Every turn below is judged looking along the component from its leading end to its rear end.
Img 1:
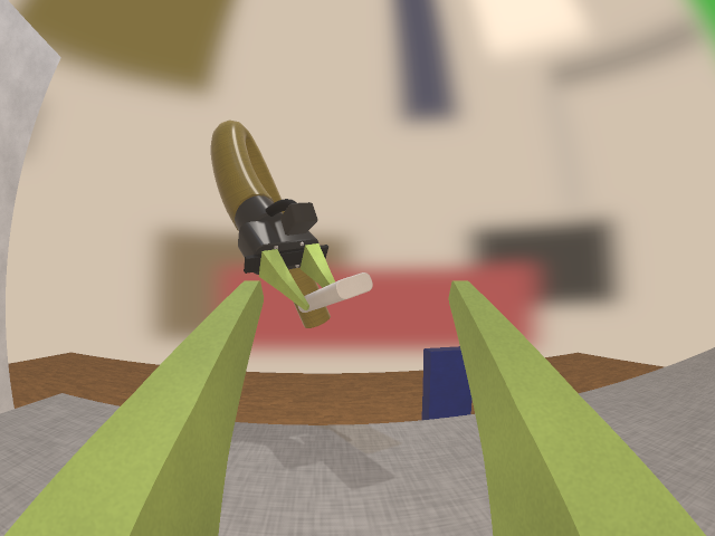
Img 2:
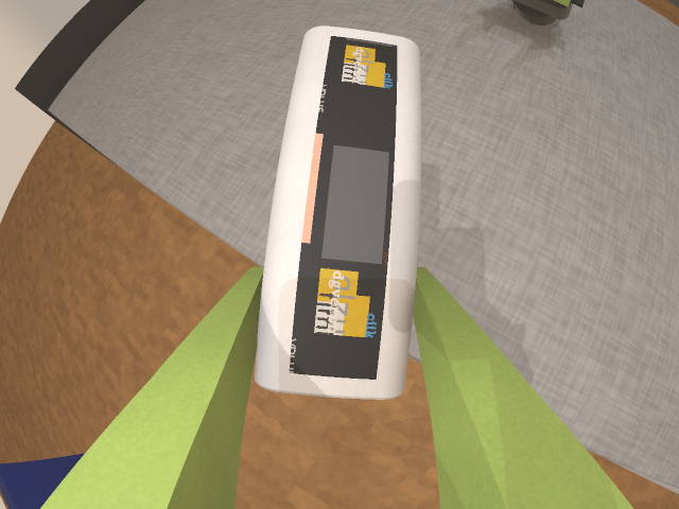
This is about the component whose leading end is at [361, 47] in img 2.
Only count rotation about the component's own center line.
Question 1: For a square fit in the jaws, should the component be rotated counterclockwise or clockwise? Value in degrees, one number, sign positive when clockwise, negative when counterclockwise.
4

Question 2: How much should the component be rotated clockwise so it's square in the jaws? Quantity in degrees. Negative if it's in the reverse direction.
4
